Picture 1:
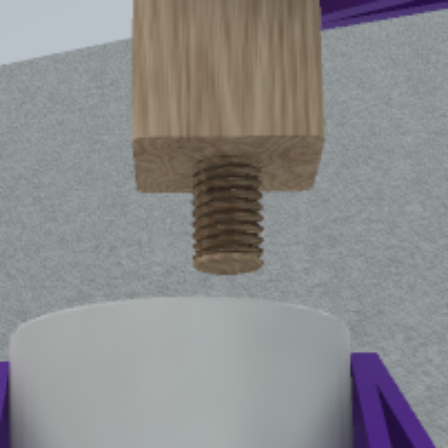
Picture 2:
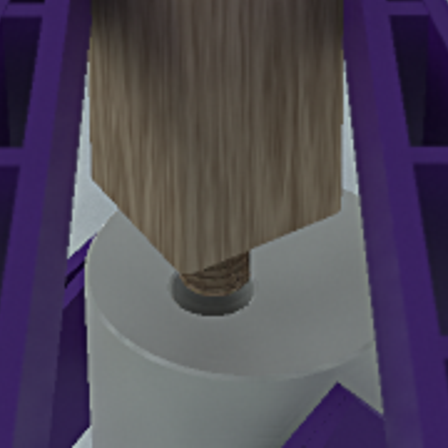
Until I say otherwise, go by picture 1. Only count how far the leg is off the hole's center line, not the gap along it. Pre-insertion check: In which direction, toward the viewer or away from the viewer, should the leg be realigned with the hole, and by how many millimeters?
Away from the viewer, 2.4 mm

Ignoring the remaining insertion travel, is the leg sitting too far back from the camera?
No.

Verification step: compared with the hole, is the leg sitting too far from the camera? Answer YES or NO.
NO

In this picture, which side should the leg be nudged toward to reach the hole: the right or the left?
It should be nudged toward the left.
